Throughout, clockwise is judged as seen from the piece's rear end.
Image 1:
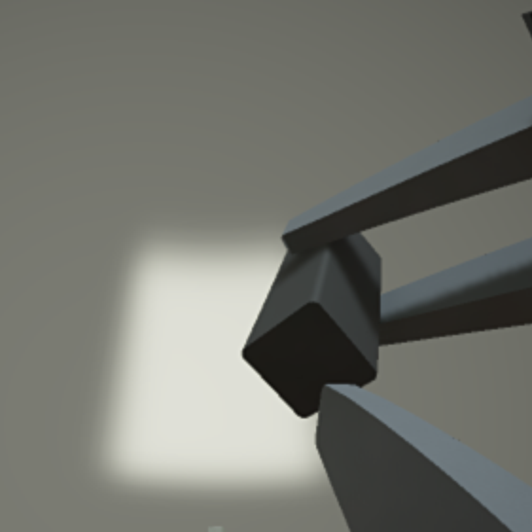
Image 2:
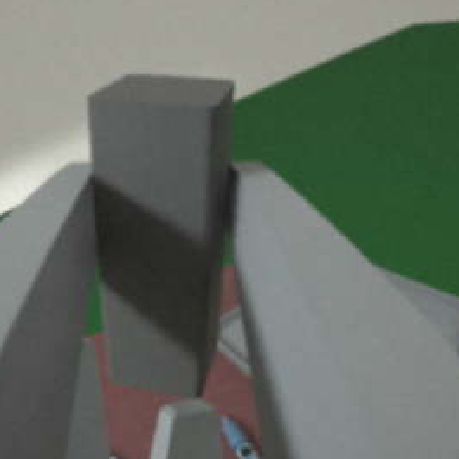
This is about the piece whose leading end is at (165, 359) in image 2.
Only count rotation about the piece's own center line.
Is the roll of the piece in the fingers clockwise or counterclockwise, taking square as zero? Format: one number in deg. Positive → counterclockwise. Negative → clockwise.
-15.7
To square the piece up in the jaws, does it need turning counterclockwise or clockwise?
counterclockwise
